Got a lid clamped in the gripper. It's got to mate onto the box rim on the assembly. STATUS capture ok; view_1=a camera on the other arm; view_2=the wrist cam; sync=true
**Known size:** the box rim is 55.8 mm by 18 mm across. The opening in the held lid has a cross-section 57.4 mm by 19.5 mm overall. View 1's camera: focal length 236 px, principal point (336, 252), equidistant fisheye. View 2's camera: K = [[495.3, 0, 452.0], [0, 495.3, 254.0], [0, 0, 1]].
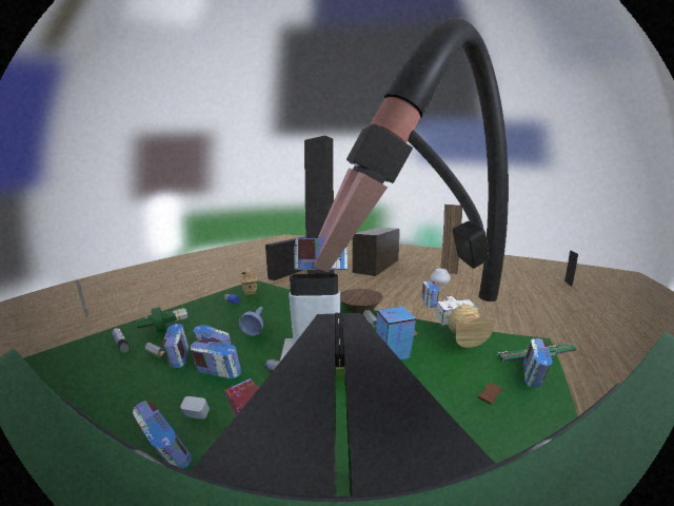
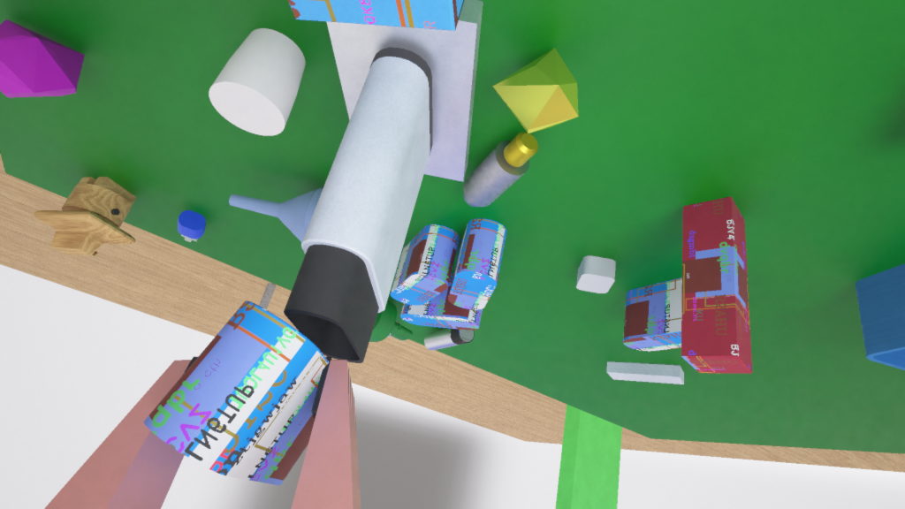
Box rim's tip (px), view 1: (313, 276)
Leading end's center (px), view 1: (321, 269)
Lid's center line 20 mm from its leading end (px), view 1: (321, 252)
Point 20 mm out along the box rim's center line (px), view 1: (313, 259)
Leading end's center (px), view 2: (302, 349)
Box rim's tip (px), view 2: (328, 340)
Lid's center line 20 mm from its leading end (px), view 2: (258, 408)
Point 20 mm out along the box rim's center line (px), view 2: (307, 402)
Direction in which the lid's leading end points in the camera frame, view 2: [0.50, -0.76, 0.41]
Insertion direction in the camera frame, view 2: [0.21, -0.88, 0.43]
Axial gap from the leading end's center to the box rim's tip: 6 mm
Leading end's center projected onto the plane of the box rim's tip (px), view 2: (309, 329)
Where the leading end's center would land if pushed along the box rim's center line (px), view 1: (321, 274)
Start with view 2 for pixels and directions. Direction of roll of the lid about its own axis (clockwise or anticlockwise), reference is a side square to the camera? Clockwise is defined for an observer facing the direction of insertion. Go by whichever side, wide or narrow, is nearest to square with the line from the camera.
Anticlockwise
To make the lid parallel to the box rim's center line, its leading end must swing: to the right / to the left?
Left
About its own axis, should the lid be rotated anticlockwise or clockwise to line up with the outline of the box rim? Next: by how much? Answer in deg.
Clockwise, 2 degrees
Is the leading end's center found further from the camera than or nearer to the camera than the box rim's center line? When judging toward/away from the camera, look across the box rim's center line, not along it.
Nearer
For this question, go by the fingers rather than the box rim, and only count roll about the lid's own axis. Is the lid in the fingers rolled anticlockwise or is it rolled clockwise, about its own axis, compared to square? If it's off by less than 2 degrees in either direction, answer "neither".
neither
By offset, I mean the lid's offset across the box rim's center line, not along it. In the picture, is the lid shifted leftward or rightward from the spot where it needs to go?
It's shifted leftward.
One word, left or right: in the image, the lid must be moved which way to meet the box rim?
right
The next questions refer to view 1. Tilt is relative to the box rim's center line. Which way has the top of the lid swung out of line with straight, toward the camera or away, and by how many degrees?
Away from the camera, 18°
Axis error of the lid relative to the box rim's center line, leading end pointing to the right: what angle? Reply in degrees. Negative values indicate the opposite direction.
-2
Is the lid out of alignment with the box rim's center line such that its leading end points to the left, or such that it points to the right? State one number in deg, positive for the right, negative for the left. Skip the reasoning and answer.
-2
